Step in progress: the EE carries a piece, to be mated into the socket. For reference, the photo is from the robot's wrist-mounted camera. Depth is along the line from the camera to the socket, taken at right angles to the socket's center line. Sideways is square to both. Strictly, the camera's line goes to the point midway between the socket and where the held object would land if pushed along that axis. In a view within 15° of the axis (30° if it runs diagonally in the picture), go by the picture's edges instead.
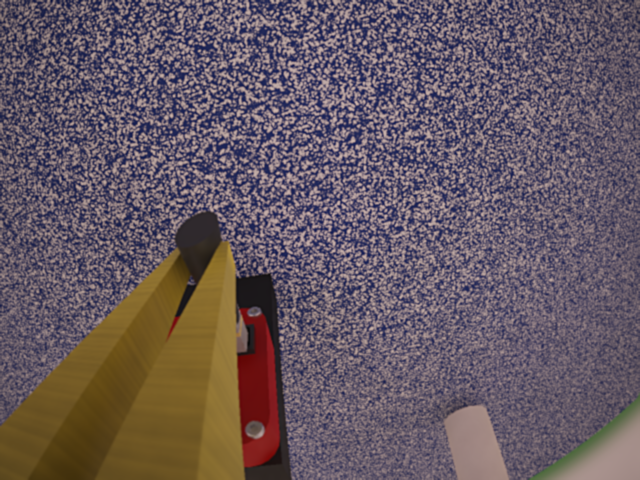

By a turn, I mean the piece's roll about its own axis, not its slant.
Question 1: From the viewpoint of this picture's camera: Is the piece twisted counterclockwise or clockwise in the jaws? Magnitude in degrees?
Counterclockwise, 5.4°
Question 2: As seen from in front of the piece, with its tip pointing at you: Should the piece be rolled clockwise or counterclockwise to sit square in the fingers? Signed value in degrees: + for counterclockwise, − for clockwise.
5.4
